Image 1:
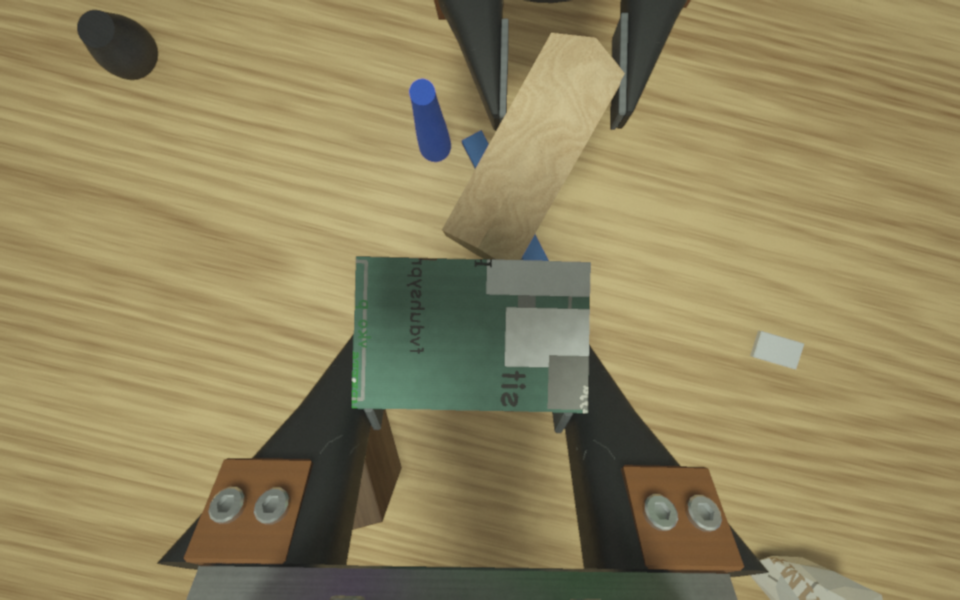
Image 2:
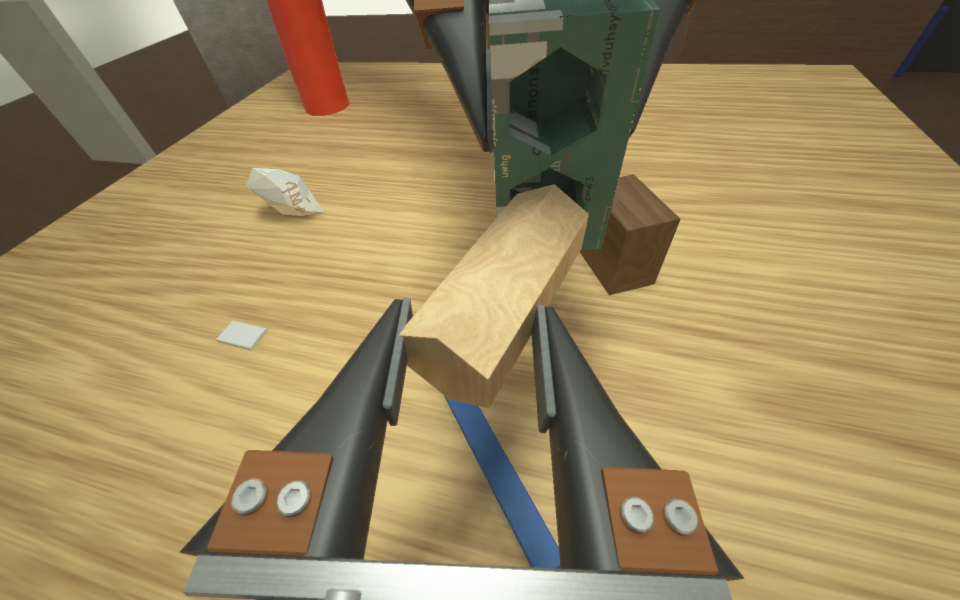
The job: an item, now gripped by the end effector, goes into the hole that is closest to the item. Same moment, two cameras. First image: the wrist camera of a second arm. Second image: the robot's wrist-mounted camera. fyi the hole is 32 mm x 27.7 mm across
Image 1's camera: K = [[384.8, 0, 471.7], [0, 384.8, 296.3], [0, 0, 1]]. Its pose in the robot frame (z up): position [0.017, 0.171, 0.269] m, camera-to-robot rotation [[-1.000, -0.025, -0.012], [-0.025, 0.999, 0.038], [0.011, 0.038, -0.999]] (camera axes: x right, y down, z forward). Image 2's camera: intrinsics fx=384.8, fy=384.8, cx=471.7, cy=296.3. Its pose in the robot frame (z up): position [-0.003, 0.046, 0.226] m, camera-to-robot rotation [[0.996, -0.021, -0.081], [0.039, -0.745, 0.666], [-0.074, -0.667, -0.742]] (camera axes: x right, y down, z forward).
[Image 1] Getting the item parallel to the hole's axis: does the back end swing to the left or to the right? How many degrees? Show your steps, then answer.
Leading end at (477, 252)
50 mm back along its center line: (551, 121)
If it were straight, that would be at (481, 104)
The difference has a component of 69.8 px to the right
At about 2.97 px/mm, that's 69.8 / 2.97 = 23.5 mm
Its back end leans asin(23.5 / 50) = 28° that way, so its leading end points to the left
Final answer: Left, 28 degrees
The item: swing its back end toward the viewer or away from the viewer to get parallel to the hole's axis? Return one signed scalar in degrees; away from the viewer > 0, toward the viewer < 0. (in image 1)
2
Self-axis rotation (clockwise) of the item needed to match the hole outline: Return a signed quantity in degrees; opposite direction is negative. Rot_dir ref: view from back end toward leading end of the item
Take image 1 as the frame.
-1
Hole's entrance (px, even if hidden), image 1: (477, 276)
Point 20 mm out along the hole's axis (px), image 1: (479, 217)
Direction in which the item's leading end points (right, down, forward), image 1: [-0.49, 0.87, 0.03]
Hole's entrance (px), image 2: (546, 207)
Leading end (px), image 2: (549, 221)
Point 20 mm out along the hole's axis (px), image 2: (552, 244)
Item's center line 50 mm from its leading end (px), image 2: (481, 317)
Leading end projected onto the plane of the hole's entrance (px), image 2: (547, 207)
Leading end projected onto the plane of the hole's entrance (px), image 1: (477, 276)
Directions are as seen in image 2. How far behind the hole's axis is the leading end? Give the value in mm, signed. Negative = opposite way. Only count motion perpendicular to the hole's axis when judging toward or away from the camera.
0.0
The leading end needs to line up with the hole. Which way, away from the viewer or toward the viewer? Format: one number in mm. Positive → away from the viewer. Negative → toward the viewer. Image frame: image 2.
0.0
